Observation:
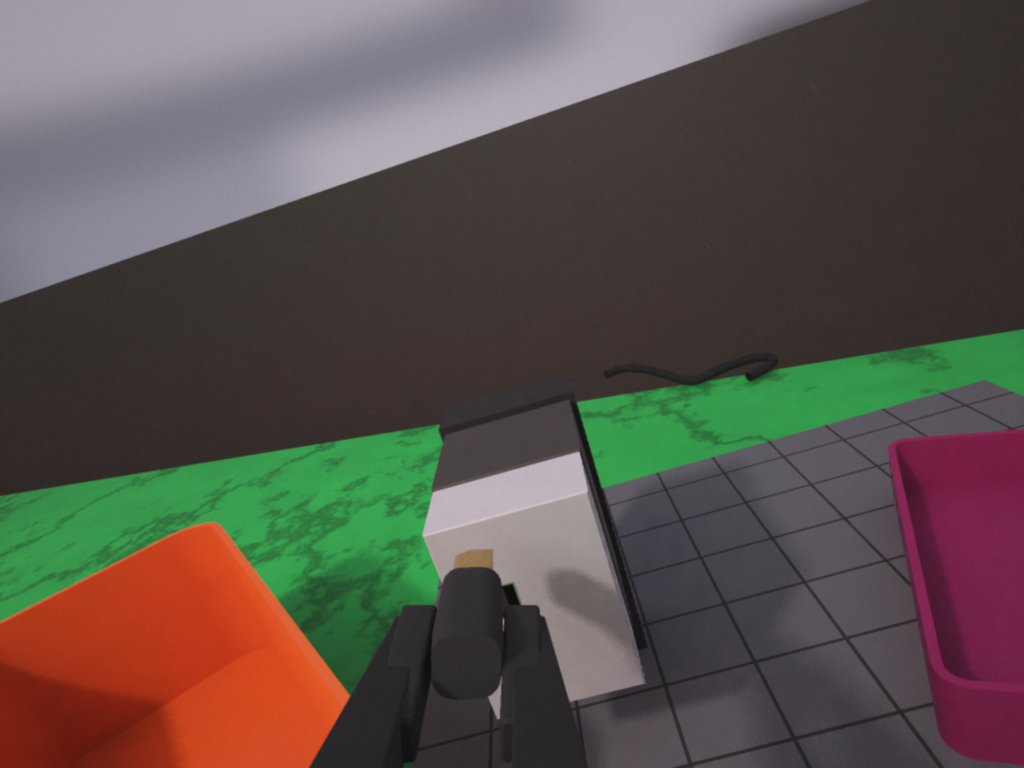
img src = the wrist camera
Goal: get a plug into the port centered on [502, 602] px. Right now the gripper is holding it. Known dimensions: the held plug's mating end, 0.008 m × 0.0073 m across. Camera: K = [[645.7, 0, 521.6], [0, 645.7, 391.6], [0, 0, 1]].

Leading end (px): (474, 568)
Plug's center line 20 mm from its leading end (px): (470, 613)
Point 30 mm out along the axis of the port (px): (498, 705)
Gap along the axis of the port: 16 mm
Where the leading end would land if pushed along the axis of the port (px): (478, 526)
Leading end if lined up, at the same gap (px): (500, 650)
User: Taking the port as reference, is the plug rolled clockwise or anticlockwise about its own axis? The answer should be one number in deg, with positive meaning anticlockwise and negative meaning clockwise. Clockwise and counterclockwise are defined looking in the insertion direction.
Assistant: -17
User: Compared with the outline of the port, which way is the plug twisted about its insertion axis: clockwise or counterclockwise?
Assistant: It's twisted clockwise.
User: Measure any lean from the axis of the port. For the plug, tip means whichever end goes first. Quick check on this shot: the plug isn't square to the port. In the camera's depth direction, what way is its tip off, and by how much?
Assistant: Away from the camera, 14°
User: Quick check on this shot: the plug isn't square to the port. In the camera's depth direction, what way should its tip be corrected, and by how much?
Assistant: Toward the camera, 14°
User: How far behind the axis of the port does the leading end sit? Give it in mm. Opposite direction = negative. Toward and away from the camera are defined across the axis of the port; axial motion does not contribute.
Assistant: -19
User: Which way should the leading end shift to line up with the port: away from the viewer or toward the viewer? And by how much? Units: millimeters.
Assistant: 19 mm away
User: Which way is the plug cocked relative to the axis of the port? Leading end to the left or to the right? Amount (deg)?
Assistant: 1° left
